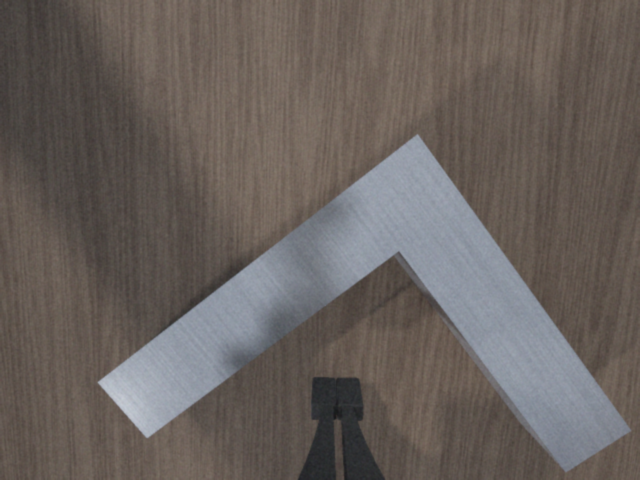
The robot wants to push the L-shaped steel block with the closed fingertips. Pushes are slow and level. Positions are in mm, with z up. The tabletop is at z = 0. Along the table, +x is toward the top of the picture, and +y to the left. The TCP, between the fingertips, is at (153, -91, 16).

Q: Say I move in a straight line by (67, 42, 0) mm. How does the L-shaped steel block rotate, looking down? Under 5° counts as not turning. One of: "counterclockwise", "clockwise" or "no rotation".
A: clockwise
